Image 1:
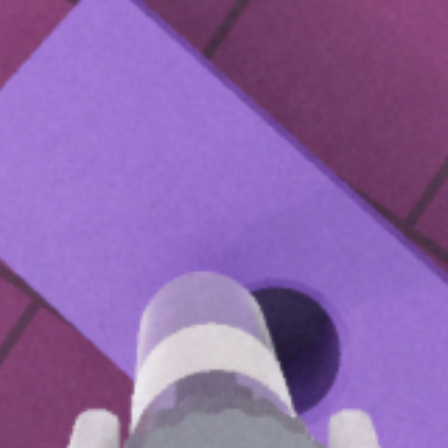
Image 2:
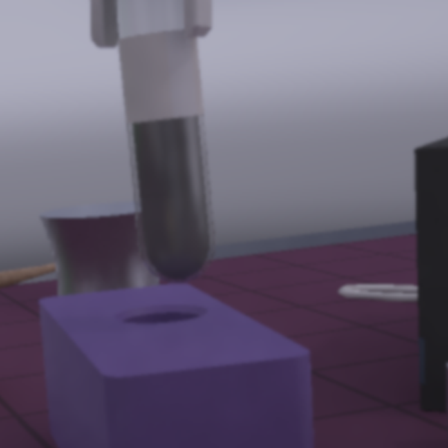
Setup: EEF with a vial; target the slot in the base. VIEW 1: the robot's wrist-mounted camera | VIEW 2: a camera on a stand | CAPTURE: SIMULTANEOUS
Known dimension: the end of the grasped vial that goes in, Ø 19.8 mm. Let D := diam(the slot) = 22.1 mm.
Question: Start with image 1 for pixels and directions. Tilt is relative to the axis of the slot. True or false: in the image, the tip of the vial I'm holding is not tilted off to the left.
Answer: False
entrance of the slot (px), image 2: (160, 313)
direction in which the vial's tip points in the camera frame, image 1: [-0.05, 0.07, 1.00]
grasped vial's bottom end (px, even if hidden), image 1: (201, 322)
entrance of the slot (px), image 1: (276, 355)
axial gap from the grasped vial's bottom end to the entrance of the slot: 11 mm
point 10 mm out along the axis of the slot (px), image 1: (279, 372)
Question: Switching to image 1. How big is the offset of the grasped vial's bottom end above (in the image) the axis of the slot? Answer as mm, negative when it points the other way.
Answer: 8
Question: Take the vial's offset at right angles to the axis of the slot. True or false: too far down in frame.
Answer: False
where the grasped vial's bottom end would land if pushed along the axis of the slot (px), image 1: (202, 307)
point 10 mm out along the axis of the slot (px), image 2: (158, 277)
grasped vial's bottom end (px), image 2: (180, 281)
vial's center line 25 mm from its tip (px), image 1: (206, 365)
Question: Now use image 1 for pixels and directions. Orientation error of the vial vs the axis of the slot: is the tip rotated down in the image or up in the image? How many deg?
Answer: 0.4° up
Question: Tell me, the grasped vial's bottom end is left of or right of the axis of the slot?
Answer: left
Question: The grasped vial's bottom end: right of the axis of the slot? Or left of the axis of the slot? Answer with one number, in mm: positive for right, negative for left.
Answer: -13
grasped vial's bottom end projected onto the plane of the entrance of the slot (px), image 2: (183, 322)
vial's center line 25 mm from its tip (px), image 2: (171, 185)
